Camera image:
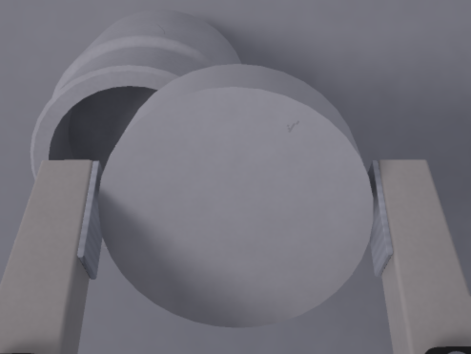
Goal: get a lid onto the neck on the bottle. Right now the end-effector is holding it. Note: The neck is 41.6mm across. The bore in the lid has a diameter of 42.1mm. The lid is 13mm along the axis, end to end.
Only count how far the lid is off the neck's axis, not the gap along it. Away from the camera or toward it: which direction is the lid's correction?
Away from the camera.
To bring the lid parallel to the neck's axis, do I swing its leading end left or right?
Left
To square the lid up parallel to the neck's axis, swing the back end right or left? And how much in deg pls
Right, 2°
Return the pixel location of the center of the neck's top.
(136,168)
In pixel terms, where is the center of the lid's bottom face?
(239,182)
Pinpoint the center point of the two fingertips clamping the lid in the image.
(237,174)
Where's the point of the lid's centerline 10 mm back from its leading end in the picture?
(236,208)
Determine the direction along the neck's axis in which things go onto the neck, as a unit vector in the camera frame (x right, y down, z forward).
[-0.04, -0.40, 0.92]
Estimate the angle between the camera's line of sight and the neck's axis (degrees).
28°
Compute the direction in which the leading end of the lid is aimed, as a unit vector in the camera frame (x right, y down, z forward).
[0.00, -0.39, 0.92]
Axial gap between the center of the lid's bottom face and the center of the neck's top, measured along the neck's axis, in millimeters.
8.1 mm
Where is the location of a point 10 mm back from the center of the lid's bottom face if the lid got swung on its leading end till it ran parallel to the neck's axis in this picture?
(239,209)
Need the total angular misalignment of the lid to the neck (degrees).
2°
